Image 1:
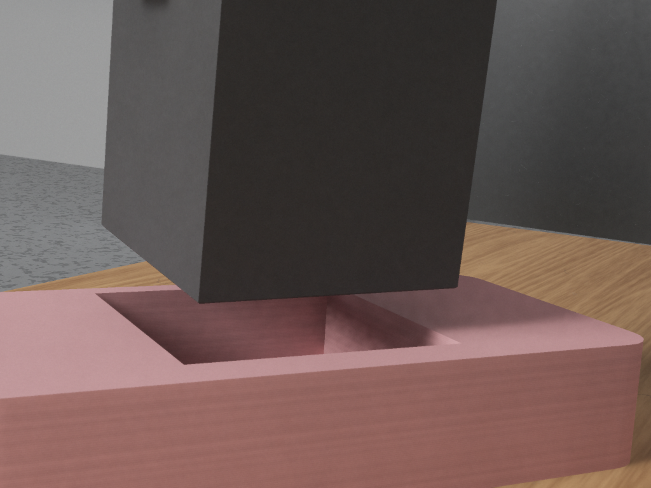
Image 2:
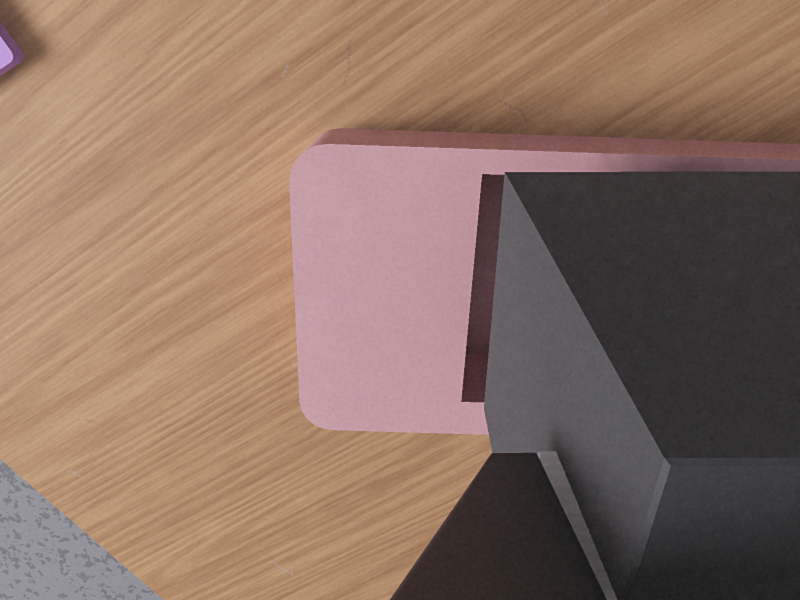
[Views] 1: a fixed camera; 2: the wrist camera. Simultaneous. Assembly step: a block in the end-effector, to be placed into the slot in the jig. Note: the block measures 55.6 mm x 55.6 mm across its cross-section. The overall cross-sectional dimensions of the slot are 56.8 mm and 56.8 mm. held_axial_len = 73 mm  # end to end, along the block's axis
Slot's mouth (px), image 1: (268, 317)
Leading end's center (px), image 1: (271, 256)
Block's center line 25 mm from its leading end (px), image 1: (282, 137)
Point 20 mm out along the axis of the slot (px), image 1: (273, 220)
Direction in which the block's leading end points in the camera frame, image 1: [-0.10, 0.97, 0.24]
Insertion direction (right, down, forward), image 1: [-0.06, 0.98, 0.16]
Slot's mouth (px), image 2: (593, 302)
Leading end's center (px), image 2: (626, 303)
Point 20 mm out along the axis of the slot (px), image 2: (625, 343)
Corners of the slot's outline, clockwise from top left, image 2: (482, 173), (751, 182), (687, 408), (461, 401)
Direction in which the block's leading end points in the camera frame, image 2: [0.01, -0.48, 0.88]
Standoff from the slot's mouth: 11.7 mm
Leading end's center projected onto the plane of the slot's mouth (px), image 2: (607, 281)
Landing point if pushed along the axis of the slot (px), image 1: (268, 310)

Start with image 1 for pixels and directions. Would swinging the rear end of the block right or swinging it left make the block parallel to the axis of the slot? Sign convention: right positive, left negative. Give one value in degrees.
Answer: -2

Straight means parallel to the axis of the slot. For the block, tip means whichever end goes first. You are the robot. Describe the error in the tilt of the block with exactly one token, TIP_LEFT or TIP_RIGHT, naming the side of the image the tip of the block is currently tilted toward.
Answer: TIP_LEFT

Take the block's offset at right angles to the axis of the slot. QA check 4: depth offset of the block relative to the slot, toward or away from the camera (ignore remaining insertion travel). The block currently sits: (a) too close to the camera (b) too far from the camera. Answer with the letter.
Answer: b

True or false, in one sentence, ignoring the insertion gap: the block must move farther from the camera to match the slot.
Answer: False, it must not move farther from the camera.

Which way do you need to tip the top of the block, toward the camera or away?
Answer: away

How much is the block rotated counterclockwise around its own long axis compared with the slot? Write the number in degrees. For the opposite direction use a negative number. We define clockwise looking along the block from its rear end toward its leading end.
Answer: 2
